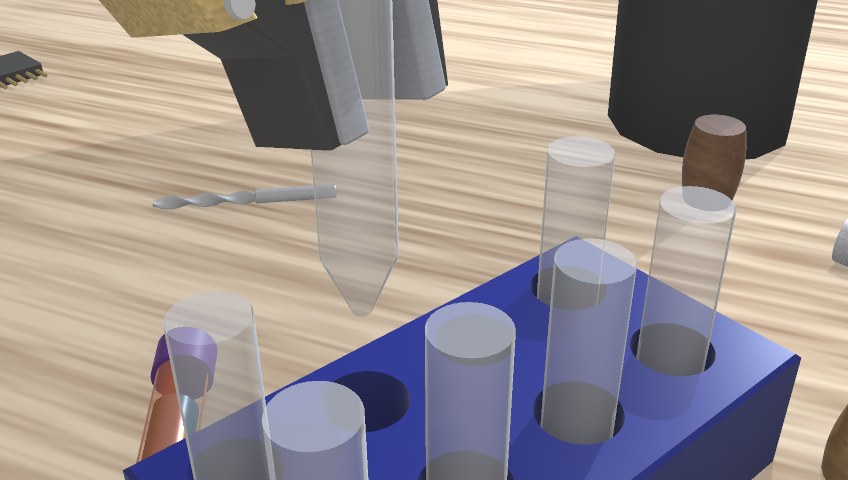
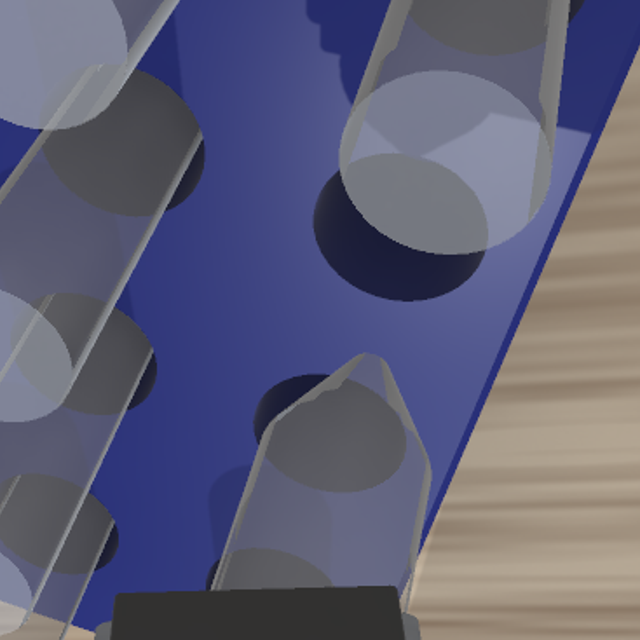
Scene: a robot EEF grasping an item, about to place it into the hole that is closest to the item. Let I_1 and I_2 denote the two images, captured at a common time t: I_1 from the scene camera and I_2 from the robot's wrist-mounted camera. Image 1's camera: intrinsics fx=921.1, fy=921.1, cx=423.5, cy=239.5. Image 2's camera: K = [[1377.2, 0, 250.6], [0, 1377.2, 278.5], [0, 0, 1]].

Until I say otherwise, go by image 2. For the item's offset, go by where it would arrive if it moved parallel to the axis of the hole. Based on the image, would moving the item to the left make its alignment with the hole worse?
No

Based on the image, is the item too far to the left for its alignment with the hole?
No

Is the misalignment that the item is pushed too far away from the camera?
Yes

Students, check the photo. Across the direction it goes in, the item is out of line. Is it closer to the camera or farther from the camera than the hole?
Farther

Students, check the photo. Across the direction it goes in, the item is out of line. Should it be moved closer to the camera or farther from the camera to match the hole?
Closer
